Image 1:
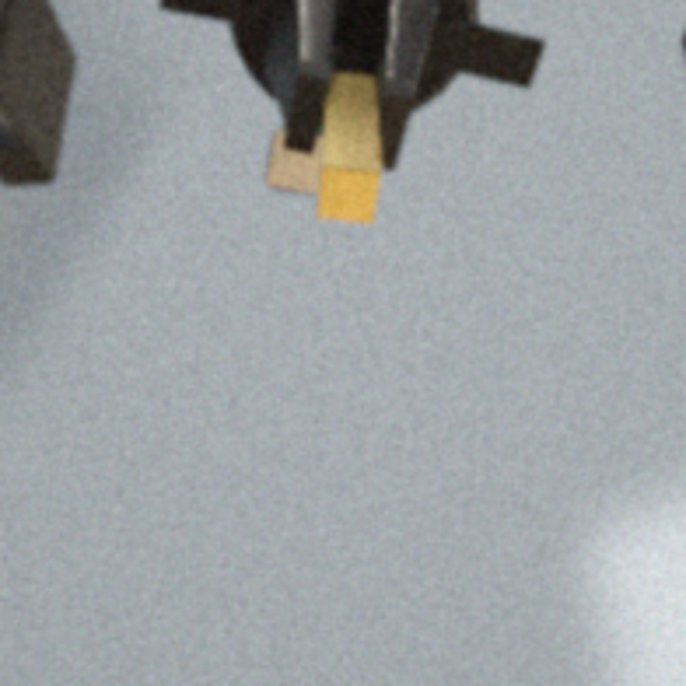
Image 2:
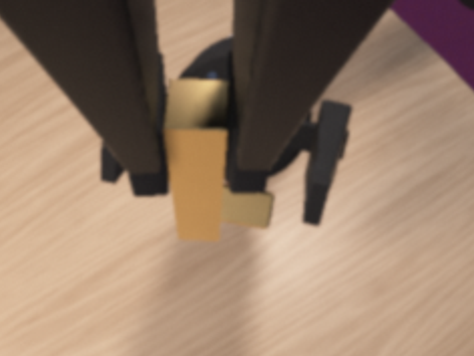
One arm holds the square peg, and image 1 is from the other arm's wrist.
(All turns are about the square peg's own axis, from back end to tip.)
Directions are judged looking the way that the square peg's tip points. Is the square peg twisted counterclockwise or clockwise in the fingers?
clockwise
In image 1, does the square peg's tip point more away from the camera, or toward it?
toward
